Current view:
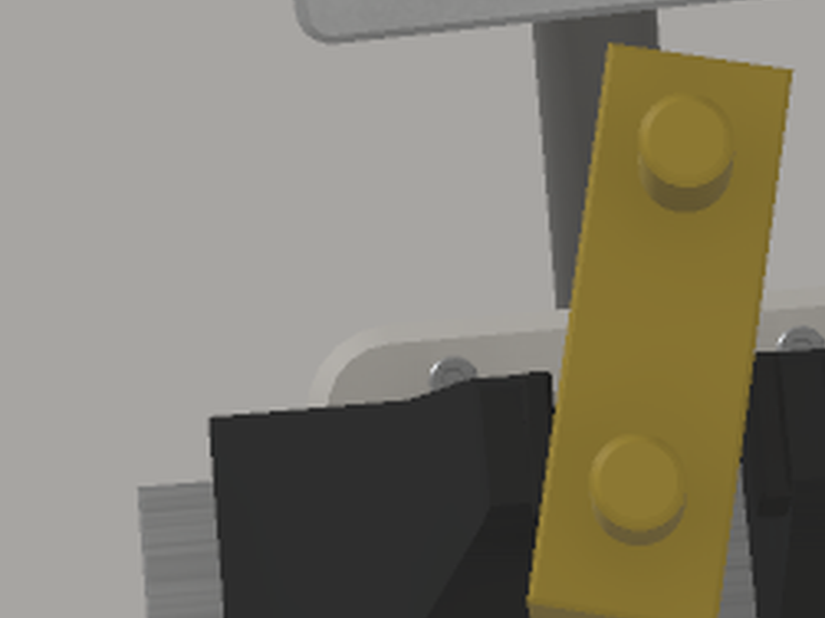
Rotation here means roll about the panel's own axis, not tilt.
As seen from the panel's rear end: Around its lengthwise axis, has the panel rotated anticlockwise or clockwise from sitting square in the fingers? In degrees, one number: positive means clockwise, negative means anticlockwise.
-14

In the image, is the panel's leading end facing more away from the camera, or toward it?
toward

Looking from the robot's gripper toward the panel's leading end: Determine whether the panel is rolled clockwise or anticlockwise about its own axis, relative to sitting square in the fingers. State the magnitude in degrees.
14 degrees anticlockwise
